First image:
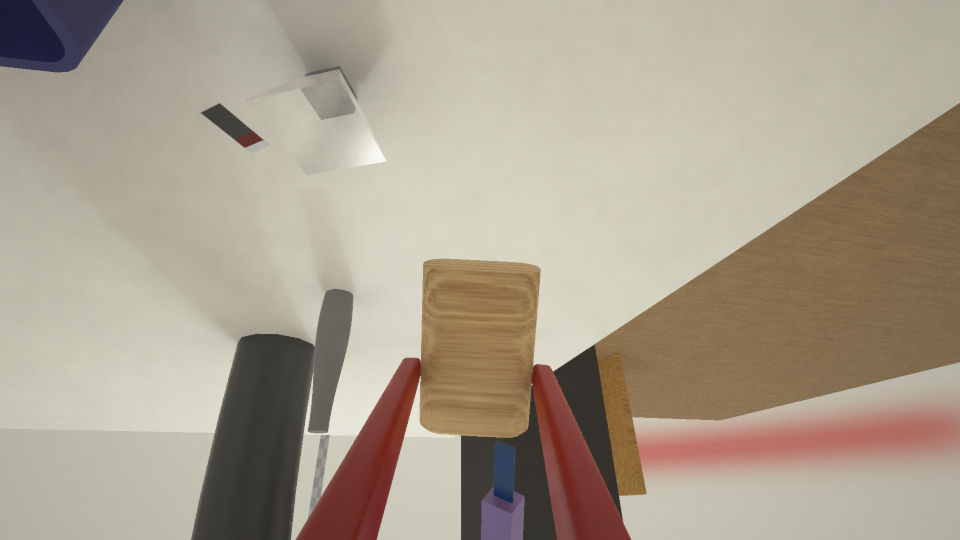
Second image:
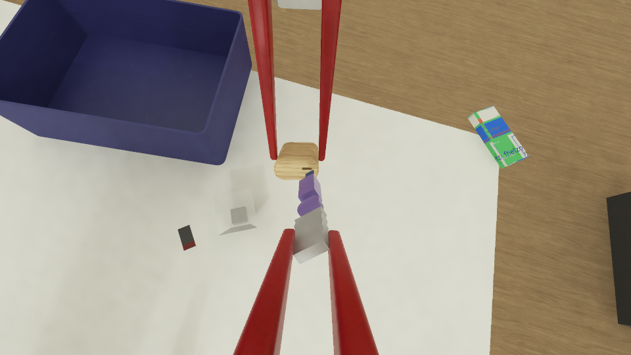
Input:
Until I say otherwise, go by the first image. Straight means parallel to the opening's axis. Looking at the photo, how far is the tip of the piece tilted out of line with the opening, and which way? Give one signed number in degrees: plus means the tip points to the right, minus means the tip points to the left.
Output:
-2.0°
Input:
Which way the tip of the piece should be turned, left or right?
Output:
It should be turned to the right.
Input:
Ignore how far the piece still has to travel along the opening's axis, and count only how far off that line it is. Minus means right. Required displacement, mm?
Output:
1.7 mm
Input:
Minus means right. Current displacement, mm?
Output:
-1.7 mm
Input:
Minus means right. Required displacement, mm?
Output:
1.7 mm
